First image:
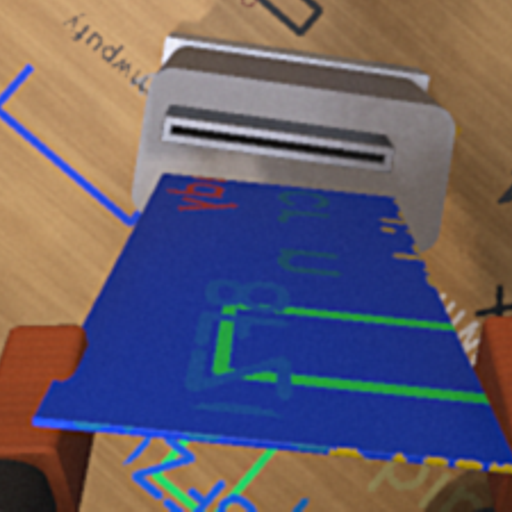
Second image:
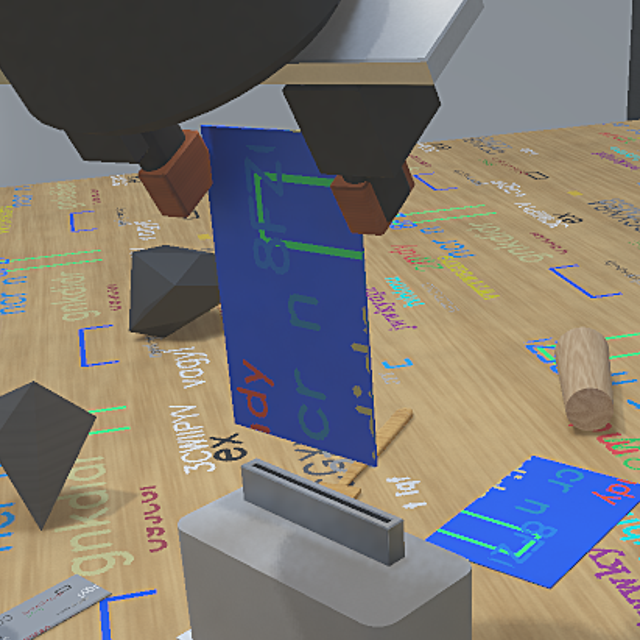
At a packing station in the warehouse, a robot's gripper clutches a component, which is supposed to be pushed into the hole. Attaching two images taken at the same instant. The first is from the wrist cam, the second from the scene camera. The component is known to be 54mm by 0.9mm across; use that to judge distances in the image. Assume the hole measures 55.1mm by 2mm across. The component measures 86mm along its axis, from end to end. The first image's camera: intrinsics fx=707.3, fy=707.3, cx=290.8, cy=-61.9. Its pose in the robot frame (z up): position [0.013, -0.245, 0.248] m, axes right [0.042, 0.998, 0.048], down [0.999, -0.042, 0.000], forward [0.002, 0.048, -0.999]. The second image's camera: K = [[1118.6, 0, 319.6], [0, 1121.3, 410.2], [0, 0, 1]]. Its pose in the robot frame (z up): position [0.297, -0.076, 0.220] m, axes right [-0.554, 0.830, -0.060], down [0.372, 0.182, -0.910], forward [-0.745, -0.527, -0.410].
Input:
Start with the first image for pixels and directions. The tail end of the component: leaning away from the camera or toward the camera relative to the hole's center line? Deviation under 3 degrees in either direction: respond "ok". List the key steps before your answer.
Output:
If it were straight, the component would be seen about 19° from end-on
It's seen about 18° from end-on
Its tail end leans 19 - 18 = 1° toward the camera, so its tip points away from the camera
Answer: ok

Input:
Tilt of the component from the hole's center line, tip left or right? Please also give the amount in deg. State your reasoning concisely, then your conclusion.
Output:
Tip at [278, 186]
50 mm back along its center line: [277, 290]
If it were straight, that would be at [287, 294]
The difference has a component of 9.6 px left
At about 6.21 px/mm, that's 9.6 / 6.21 = 1.5 mm
Its tail end leans asin(1.5 / 50) = 2° that way, so its tip points right
Answer: Right, 2 degrees

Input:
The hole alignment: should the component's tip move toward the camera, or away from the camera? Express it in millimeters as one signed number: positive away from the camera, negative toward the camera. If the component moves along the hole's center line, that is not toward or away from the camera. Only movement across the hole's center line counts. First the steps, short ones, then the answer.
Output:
The first image: tip at [278, 186], hole at [278, 144]
The second image: tip at [302, 444], hole at [317, 490]
Let g be the gap along the axis, d the offset away from the first image's camera, and s the offset to the right in the first image
s ≈ -1.0 mm
In the first image it looks 9.2 mm out along the axis: 0.28 g + 0.96 d + 0.01 s = 9.2
In the second image it looks 13.1 mm out along the axis: 0.88 g - 0.4 d - 0.26 s = 13.1
Solving: g = 16.7 mm, d = 4.7 mm
Answer: -4.7

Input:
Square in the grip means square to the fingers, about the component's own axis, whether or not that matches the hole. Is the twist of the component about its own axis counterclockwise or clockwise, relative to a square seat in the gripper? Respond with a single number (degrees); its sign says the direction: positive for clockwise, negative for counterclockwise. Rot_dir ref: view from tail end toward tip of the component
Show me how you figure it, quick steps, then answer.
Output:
Across its tip, its midline runs from [168, 174] to [388, 197]
Square in the fingers, that would run from [167, 188] to [388, 184]
So it's rolled about 7° clockwise
Answer: 7

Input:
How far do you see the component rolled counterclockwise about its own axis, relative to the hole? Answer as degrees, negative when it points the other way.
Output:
2
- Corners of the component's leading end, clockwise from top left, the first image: [168, 172], [388, 195], [387, 199], [168, 176]
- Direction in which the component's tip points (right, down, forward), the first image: [-0.02, 0.02, 1.00]
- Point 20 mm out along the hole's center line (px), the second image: [313, 427]
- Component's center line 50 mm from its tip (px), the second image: [286, 269]
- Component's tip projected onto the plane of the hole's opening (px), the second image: [306, 497]
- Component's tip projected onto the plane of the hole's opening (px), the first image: [276, 163]
